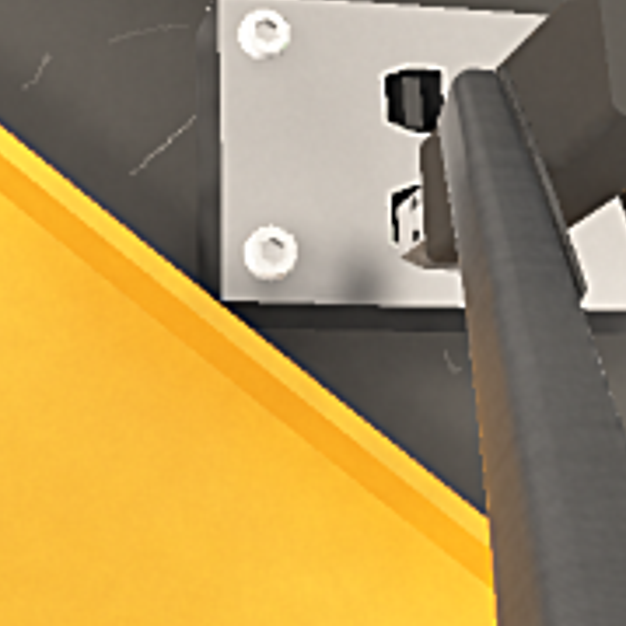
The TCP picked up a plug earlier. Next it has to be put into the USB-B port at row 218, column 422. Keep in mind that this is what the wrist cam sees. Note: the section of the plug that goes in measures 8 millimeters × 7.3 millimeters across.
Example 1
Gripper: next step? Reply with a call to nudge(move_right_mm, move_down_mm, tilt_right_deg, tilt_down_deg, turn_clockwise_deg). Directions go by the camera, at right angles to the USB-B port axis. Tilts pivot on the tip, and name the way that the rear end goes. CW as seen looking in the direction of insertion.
nudge(3.9, -5.1, 0, 0, 0)
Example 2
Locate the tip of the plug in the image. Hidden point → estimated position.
[428, 234]
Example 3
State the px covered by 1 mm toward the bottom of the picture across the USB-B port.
8.2
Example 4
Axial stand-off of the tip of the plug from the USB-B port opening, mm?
12 mm
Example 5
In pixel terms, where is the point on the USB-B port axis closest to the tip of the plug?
[456, 189]
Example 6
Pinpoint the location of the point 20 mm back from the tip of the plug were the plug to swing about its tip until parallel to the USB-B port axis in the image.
[498, 179]
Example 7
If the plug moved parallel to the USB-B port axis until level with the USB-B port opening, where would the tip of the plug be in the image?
[395, 261]
